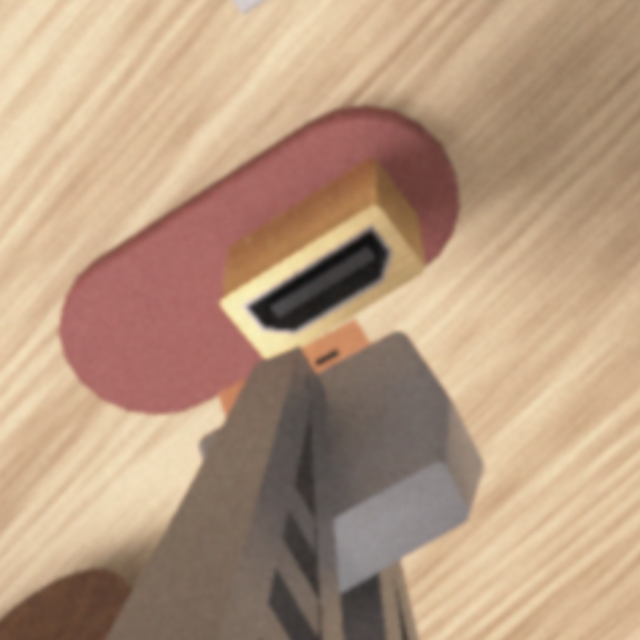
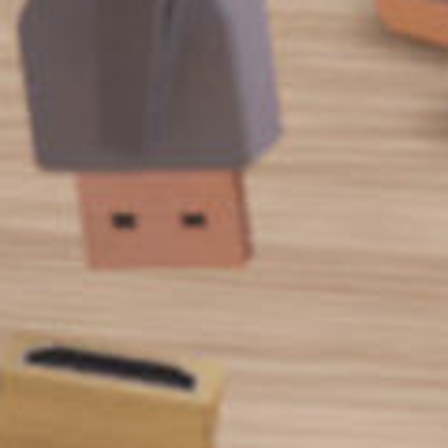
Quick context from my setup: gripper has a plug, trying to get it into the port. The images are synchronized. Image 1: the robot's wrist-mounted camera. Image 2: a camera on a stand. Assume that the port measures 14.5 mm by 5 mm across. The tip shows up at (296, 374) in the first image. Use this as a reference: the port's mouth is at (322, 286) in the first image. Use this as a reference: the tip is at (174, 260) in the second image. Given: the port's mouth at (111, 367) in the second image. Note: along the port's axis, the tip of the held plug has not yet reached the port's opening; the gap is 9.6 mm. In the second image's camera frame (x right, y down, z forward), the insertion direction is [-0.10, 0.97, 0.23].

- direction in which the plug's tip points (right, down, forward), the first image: [-0.25, -0.30, 0.92]
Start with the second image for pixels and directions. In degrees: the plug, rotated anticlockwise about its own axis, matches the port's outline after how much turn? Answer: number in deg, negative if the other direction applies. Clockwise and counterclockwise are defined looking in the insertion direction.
10
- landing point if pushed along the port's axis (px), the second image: (162, 367)
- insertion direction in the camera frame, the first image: [-0.02, -0.41, 0.91]
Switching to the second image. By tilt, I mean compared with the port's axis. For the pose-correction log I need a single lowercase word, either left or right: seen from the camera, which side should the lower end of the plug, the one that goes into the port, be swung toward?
left
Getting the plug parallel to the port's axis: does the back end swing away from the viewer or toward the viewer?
toward
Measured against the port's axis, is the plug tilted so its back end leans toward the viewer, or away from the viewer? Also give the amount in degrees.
4° away
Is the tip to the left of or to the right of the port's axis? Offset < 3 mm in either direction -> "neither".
right
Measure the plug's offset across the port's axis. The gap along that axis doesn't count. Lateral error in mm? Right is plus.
4.2 mm
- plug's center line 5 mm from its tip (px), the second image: (166, 203)
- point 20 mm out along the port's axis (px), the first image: (322, 402)
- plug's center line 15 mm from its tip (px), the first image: (335, 453)
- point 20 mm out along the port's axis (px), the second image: (136, 143)
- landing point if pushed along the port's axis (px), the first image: (298, 320)
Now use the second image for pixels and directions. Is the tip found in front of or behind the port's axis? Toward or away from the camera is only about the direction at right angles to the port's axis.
behind
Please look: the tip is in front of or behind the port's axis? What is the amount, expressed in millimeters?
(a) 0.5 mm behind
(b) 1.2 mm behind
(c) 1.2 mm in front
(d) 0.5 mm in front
b
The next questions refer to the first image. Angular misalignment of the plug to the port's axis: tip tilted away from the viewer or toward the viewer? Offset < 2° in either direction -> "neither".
away
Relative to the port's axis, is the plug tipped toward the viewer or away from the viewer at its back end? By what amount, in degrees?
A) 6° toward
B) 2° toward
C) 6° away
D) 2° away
A
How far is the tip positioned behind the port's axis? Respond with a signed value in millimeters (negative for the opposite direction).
3.7
